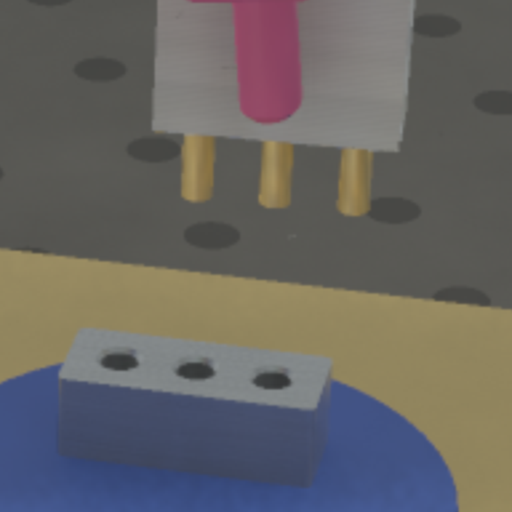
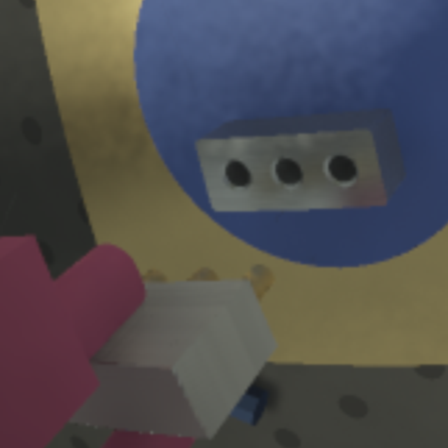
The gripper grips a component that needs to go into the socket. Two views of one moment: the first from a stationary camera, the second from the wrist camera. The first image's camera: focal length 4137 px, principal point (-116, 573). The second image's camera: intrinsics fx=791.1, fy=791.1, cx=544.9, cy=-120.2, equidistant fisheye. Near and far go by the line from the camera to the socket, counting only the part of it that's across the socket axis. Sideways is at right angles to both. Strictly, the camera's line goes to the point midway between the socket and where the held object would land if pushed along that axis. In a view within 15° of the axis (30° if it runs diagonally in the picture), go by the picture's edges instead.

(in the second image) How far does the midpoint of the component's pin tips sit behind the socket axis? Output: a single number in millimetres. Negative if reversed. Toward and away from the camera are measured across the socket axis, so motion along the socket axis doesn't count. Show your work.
The second image: leading end at (208, 278), socket at (286, 173)
The first image: leading end at (274, 201), socket at (195, 367)
Let g be the gap along the axis, d the offset away from the second image's camera, and s the offset downward in the second image
s ≈ 4.4 mm
In the second image it looks 24.9 mm out along the axis: 0.54 g + 0.84 d - 0.02 s = 24.9
In the first image it looks 25.7 mm out along the axis: 0.86 g + 0.21 d + 0.47 s = 25.7
Solving: g = 24.0 mm, d = 14.3 mm
So: +14.3

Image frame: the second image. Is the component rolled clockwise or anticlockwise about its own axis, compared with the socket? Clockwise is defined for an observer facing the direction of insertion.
anticlockwise

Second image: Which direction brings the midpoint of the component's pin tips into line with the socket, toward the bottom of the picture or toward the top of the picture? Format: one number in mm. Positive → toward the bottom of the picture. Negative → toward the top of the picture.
-4.4

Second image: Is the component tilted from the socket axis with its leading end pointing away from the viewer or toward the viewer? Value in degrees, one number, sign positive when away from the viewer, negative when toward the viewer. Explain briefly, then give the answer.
Leading end at (208, 278)
30 mm back along its center line: (121, 366)
If it were straight, that would be at (121, 361)
The difference has a component of 3.3 px away from the viewer
At about 3.74 px/mm, that's 3.3 / 3.74 = 0.9 mm
Its back end leans asin(0.9 / 30) = 2° that way, so its leading end points toward the viewer
So: -2
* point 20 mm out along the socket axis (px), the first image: (199, 254)
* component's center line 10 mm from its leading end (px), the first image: (278, 142)
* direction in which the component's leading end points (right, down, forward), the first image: [-0.01, 0.85, 0.53]
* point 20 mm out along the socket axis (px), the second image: (243, 212)
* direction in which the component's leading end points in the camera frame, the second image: [0.10, -0.05, 0.99]
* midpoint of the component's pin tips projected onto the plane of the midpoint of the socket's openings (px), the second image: (261, 226)
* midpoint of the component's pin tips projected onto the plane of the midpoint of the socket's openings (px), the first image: (268, 337)

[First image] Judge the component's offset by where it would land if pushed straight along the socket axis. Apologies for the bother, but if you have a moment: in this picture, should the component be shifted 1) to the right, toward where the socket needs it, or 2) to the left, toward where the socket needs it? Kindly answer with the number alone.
2

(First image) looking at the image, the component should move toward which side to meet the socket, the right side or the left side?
the left side
